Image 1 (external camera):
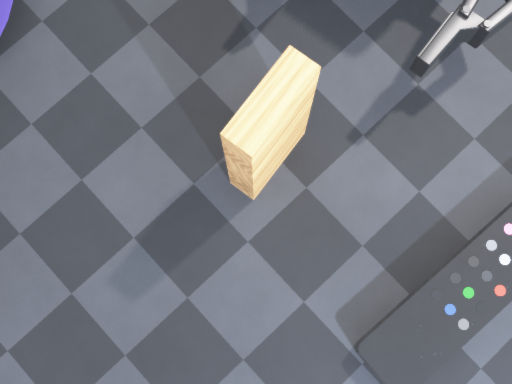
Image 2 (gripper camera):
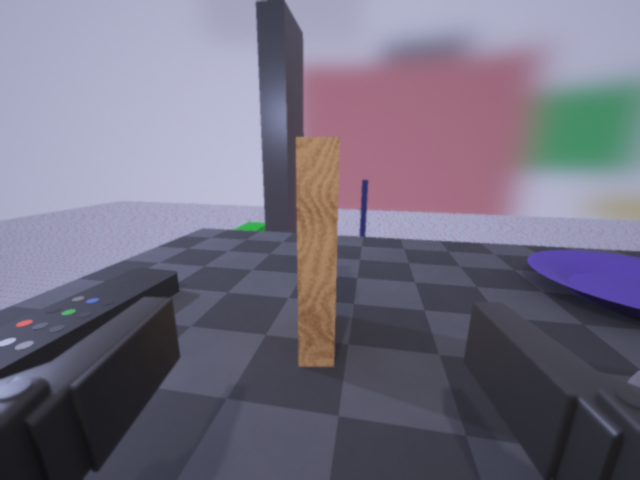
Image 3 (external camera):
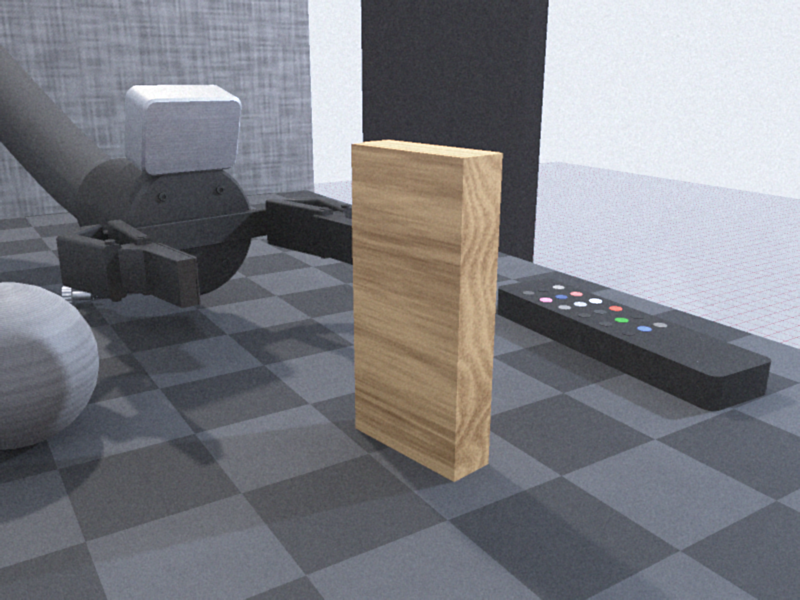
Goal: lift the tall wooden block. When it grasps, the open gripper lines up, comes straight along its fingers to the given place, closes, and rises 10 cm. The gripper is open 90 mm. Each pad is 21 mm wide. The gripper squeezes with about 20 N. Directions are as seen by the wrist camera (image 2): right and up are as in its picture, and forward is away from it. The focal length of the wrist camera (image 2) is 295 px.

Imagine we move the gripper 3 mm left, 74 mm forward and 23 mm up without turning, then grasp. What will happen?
It's held firmly, and lifts cleanly.
